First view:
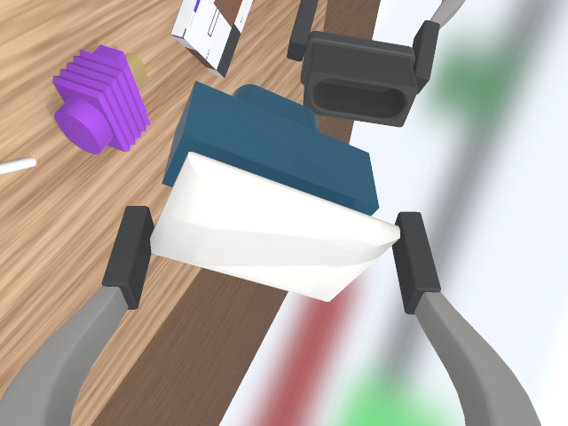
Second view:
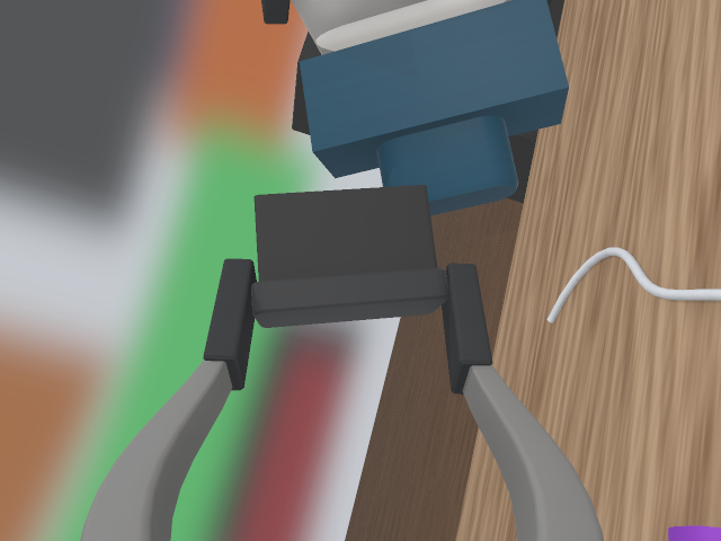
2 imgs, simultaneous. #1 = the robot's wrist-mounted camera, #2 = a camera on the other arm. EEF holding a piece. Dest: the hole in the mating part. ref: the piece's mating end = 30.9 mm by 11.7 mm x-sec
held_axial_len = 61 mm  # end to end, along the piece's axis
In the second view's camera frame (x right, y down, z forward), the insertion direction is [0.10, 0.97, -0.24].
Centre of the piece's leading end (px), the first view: (275, 109)
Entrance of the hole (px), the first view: (358, 100)
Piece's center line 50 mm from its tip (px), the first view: (272, 221)
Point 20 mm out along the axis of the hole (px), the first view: (361, 139)
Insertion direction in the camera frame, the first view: [0.06, -0.75, 0.66]
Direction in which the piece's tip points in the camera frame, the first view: [0.00, -0.74, 0.67]
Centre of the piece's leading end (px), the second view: (452, 203)
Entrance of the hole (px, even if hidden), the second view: (340, 203)
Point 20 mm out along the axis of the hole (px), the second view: (332, 119)
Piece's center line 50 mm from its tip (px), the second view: (415, 16)
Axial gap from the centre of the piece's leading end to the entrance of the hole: 1.2 mm
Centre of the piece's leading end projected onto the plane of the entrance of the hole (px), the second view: (453, 208)
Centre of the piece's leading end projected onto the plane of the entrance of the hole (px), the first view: (275, 107)
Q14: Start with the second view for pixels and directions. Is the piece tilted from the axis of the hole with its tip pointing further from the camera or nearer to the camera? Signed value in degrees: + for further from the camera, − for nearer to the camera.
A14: +2
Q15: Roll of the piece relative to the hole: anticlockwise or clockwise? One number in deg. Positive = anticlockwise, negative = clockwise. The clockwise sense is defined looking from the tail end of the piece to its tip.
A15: -19
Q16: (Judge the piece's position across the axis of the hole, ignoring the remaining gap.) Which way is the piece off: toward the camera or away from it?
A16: Away from the camera, 12.4 mm.
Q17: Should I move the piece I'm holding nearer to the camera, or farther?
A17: I should move it nearer.
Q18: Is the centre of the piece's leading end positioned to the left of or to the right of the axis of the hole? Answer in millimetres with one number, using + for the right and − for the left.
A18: +24.8
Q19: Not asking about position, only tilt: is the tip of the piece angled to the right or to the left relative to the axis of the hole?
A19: Right
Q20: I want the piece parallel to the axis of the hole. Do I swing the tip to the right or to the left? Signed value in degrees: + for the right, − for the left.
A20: -3
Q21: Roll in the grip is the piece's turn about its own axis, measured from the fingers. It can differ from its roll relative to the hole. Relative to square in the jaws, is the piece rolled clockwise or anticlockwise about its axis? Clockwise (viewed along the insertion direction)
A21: Clockwise
